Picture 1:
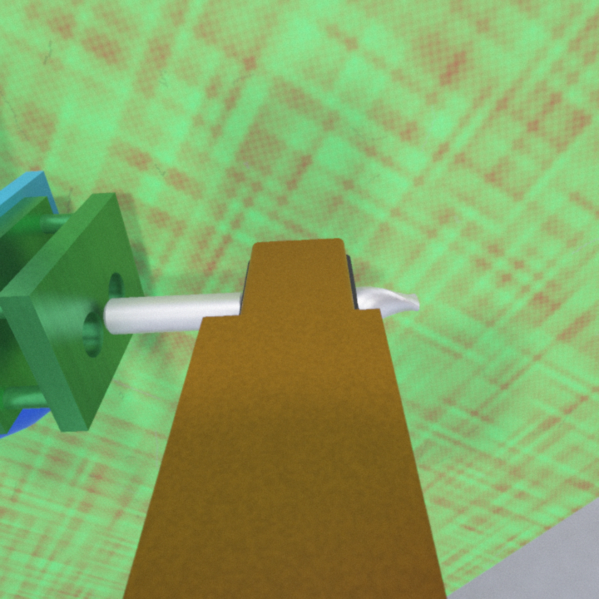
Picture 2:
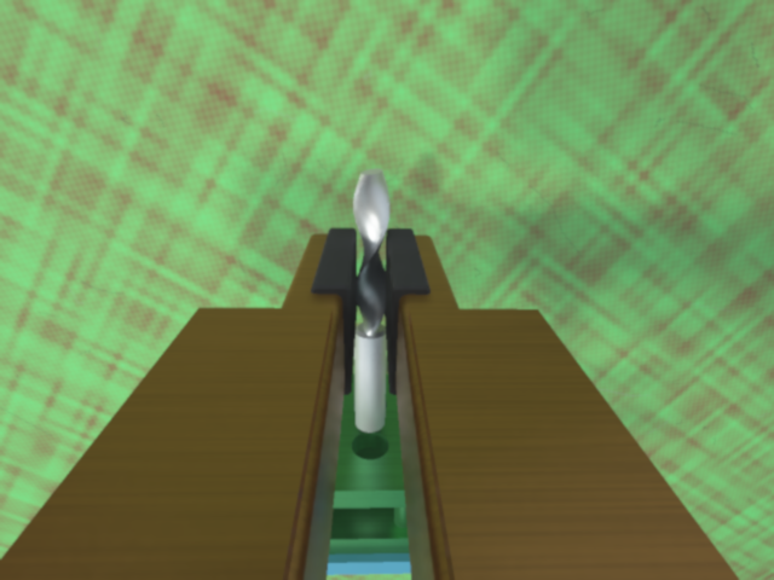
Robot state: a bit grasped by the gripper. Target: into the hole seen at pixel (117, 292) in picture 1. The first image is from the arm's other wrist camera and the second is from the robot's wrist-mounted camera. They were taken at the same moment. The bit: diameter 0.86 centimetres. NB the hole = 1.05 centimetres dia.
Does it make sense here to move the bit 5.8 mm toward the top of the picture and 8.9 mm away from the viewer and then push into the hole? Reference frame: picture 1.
Yes. It's already straight, so go ahead.
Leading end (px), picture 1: (109,316)
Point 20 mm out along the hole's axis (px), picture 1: (194,289)
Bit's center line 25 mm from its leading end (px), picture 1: (213,311)
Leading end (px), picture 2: (370,424)
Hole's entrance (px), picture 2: (370,404)
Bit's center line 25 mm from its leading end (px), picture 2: (370,352)
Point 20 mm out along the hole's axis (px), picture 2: (370,350)
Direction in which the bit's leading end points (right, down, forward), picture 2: [-0.02, 0.91, 0.42]
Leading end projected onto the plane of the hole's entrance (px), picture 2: (370,428)
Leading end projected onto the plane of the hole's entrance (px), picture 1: (103,316)
